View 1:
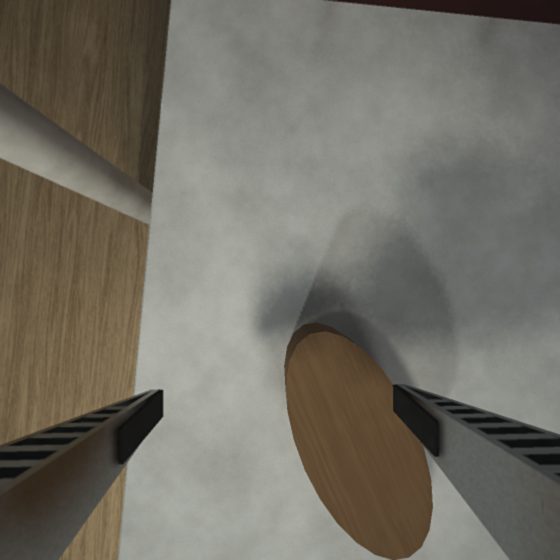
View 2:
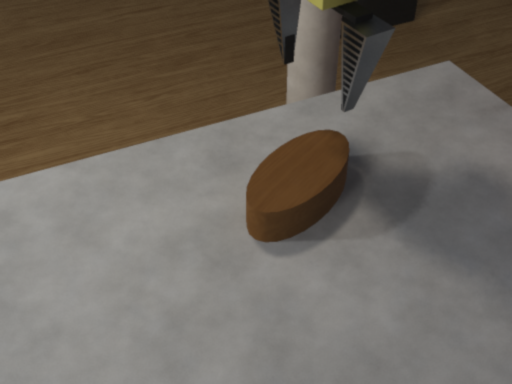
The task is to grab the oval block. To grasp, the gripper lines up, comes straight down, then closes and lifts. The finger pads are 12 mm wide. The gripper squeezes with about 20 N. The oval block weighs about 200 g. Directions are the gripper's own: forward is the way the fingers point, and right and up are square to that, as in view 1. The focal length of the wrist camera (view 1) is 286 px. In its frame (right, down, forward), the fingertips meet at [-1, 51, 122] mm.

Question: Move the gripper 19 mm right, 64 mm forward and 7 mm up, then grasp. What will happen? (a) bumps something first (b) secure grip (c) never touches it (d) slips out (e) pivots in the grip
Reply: d
